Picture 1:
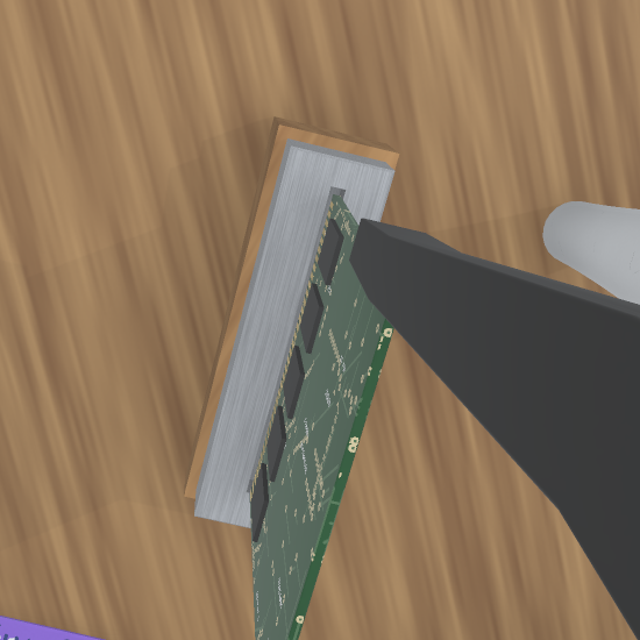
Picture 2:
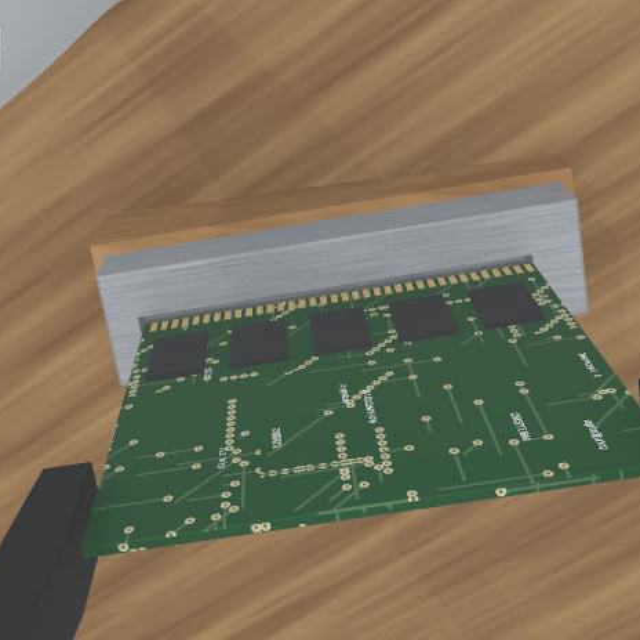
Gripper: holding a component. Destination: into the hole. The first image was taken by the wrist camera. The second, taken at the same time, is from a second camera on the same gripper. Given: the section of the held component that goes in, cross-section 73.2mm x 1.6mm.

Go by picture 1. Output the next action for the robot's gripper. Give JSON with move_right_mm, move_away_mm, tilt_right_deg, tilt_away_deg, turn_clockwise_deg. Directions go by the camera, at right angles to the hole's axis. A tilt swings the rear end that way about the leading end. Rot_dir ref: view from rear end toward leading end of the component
{"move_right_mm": 0.4, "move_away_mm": -0.3, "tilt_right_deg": 0, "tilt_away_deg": 0, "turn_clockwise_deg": 0}
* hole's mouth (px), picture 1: [293, 348]
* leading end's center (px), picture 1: [292, 351]
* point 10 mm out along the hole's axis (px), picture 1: [297, 366]
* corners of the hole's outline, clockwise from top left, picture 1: [330, 186], [345, 189], [260, 495], [246, 492]
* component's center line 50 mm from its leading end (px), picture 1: [315, 471]
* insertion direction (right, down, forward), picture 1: [0.01, -0.24, 0.97]
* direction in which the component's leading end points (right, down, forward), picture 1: [0.01, -0.24, 0.97]
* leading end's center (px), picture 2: [337, 297]
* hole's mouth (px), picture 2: [334, 294]
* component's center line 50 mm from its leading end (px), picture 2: [363, 439]
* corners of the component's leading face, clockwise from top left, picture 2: [152, 322], [524, 263], [525, 271], [154, 330]
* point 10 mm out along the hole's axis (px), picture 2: [338, 316]
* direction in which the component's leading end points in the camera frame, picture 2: [0.01, -0.24, 0.97]
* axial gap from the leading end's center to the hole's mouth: 1.1 mm
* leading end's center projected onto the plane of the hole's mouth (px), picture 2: [336, 295]
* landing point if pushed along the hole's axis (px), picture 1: [292, 349]
